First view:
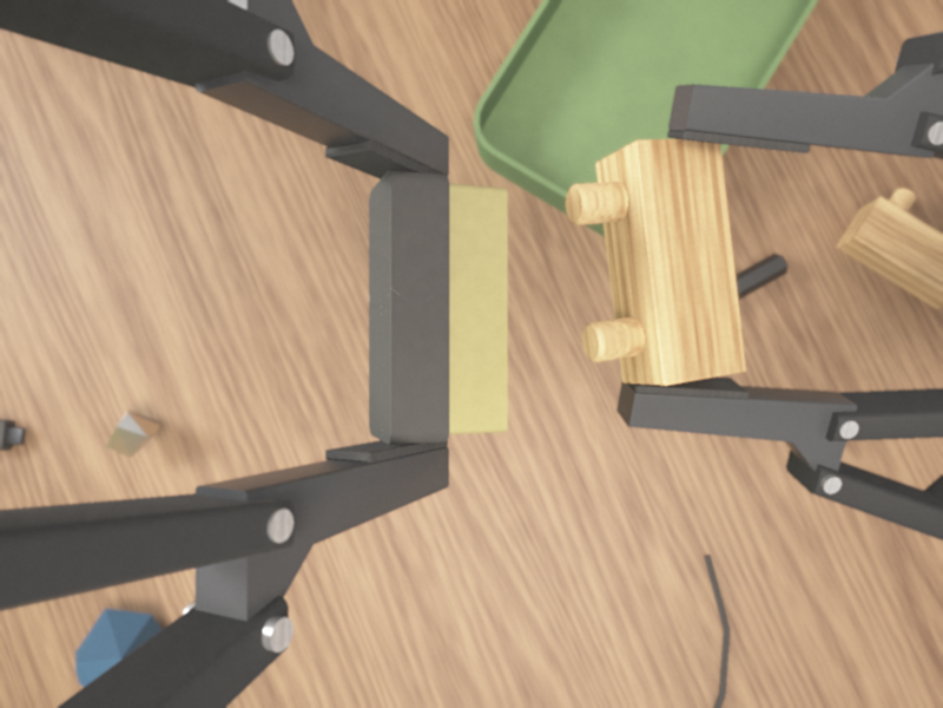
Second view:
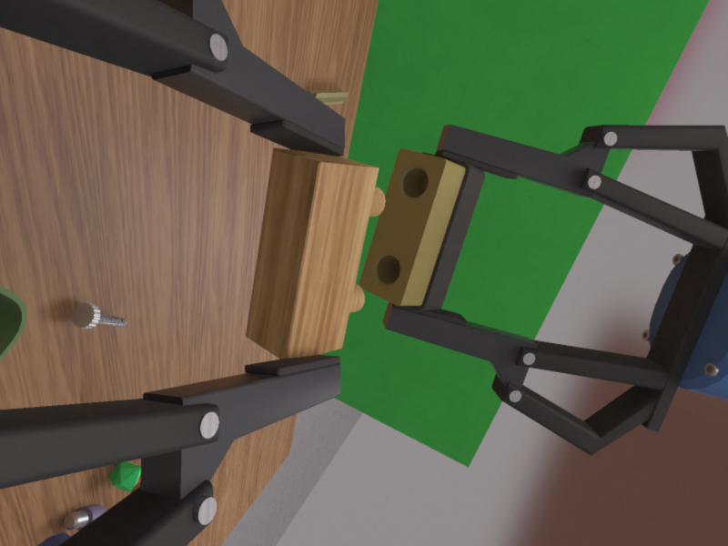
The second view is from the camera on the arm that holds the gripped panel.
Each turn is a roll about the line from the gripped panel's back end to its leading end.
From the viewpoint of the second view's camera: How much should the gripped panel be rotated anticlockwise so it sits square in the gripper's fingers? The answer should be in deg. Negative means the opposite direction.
20
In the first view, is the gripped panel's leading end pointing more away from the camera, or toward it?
Toward
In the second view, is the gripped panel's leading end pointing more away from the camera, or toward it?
Away
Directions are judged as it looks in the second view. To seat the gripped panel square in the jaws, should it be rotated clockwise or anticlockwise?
Anticlockwise
